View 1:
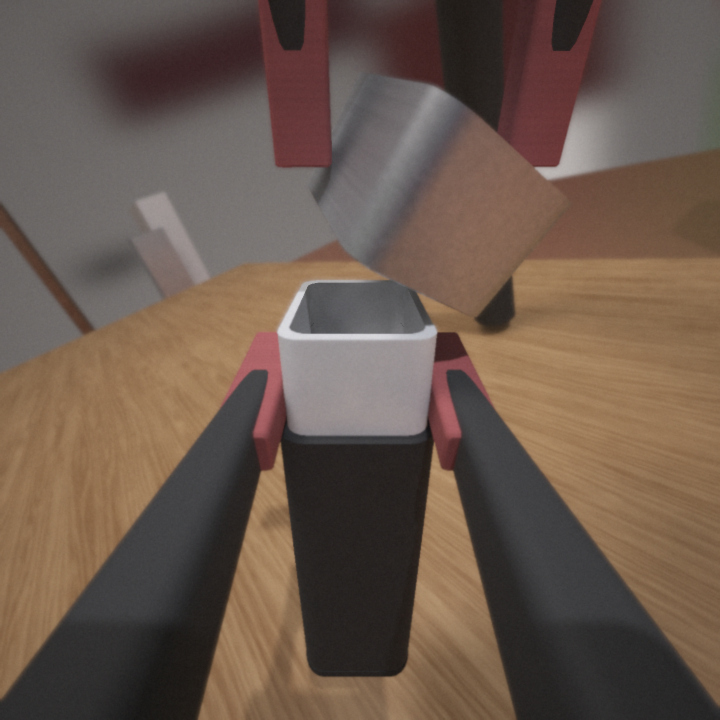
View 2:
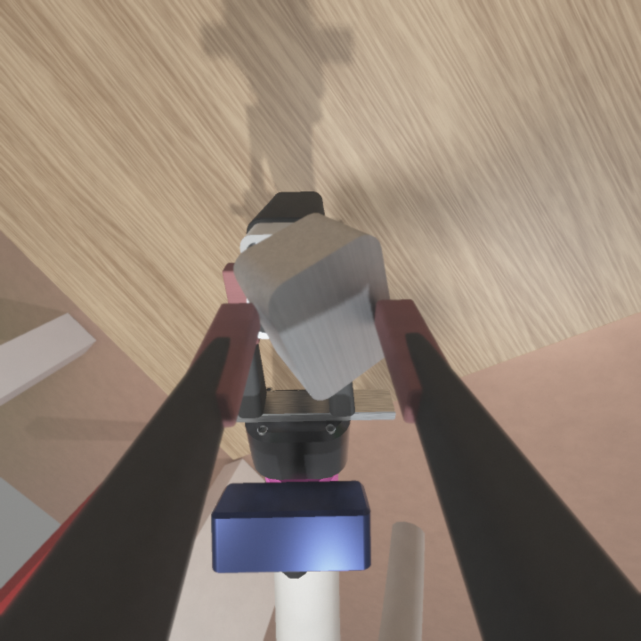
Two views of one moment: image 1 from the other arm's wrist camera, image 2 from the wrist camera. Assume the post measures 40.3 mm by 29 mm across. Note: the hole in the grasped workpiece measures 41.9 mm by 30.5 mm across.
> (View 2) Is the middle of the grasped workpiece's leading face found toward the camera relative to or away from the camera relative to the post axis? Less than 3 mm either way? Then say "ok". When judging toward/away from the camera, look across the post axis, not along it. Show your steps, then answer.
View 2: leading end at [301, 292], post at [285, 290]
View 1: leading end at [386, 245], post at [357, 303]
Let g be the gap along the axis, d the offset away from view 2's camera, and s the offset to the right in view 2
s ≈ 5.4 mm
In view 2 it looks -0.5 mm out along the axis: 0.39 g + 0.92 d - 0.06 s = -0.5
In view 1 it looks 12.3 mm out along the axis: 0.95 g - 0.3 d - 0.06 s = 12.3
Solving: g = 11.7 mm, d = -5.1 mm
So: Toward
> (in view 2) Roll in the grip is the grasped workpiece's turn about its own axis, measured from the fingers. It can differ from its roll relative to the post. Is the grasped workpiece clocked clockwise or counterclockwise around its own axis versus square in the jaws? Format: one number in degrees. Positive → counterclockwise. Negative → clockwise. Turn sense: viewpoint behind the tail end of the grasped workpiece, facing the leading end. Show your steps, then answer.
Across its leading end, its midline runs from [258, 319] to [341, 267]
Square in the fingers, that would run from [253, 306] to [343, 280]
So it's rolled about 18° counterclockwise
So: 18
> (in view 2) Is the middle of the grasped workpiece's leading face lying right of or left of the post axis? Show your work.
Leading end at [301, 292], post at [285, 290]
Gap along the axis ≈ 11.6 mm
Pushed straight on, it lands at [302, 279]
Its miss has a component of 15.1 px right
Scale that way ≈ 2.79 px/mm
Offset = 15.1 / 2.79 = 5.4 mm
So: Right
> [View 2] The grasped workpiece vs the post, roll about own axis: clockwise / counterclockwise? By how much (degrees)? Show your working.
Across its leading end, its midline runs from [258, 319] to [341, 267]
Matched to the post, that would run from [253, 304] to [342, 281]
So it's rolled about 19° counterclockwise
So: Counterclockwise, 19°
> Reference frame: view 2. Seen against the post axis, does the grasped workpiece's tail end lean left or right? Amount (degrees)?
Right, 31°
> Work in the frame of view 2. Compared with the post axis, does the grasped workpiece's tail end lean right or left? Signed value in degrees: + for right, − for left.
31
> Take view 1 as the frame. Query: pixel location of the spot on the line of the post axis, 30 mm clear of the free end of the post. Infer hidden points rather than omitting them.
[357, 146]
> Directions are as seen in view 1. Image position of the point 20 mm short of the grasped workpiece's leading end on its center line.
[442, 154]
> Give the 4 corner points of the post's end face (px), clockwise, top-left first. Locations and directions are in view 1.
[304, 280], [410, 280], [441, 339], [272, 339]
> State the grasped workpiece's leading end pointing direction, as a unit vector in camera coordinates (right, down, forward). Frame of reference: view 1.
[-0.50, 0.73, 0.46]
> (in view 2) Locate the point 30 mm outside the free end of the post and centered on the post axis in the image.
[277, 331]
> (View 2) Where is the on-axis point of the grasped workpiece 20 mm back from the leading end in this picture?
[335, 320]
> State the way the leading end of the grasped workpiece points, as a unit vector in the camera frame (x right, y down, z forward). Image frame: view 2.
[-0.52, -0.46, 0.72]
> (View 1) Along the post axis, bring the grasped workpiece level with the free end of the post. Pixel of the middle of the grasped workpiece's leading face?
[384, 297]
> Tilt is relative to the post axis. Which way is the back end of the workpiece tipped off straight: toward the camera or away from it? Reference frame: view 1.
The back end is tipped toward the camera.
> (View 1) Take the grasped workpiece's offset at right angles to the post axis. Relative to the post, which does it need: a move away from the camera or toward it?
toward
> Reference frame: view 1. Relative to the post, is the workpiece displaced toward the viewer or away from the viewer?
Away from the viewer
